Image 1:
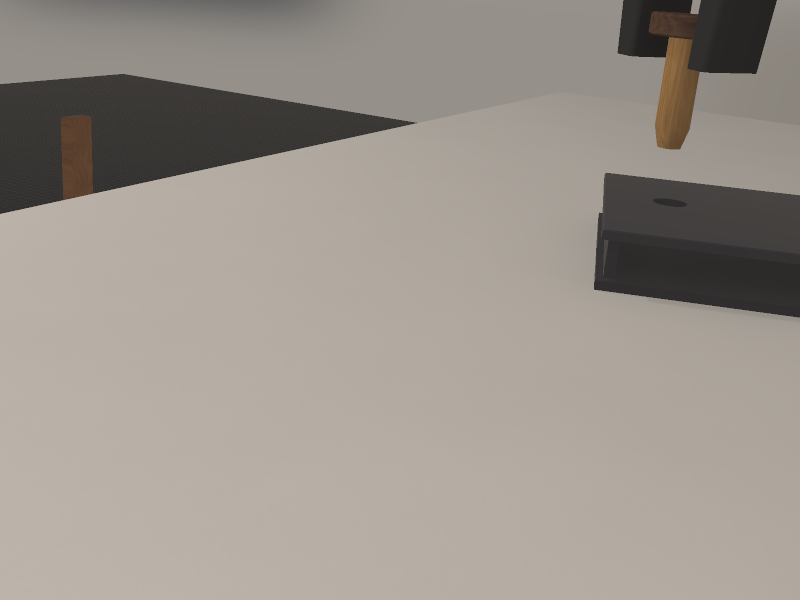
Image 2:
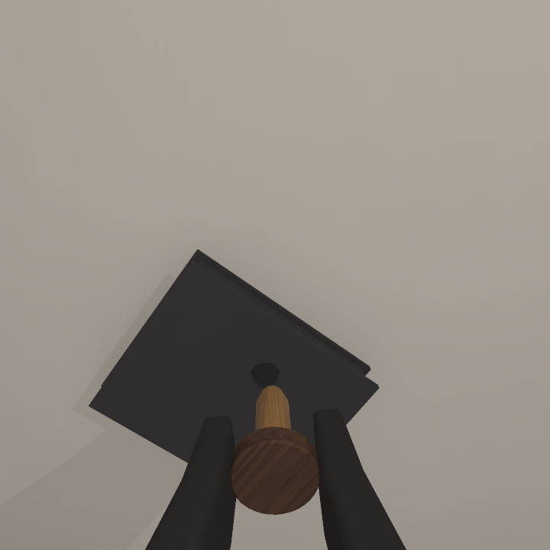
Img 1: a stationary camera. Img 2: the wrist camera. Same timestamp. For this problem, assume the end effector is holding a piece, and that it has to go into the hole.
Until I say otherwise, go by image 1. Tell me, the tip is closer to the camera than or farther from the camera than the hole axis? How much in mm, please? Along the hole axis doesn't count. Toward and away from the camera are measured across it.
0.1 mm farther

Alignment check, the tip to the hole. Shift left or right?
right

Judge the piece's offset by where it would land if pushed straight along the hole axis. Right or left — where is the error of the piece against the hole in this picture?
Left

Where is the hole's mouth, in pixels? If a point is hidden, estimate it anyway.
(670, 202)

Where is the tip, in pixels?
(668, 147)

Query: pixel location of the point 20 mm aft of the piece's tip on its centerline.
(680, 77)

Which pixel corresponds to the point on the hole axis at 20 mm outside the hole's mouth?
(681, 135)

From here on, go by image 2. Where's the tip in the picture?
(272, 394)

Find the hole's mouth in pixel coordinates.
(265, 375)

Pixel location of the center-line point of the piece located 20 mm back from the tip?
(273, 434)

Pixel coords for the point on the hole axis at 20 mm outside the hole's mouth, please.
(265, 408)

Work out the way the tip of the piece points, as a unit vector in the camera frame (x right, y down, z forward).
[-0.03, -0.30, 0.95]

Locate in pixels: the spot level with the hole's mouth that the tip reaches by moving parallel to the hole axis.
(271, 369)

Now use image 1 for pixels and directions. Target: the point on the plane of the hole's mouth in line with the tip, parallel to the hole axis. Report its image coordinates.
(659, 201)
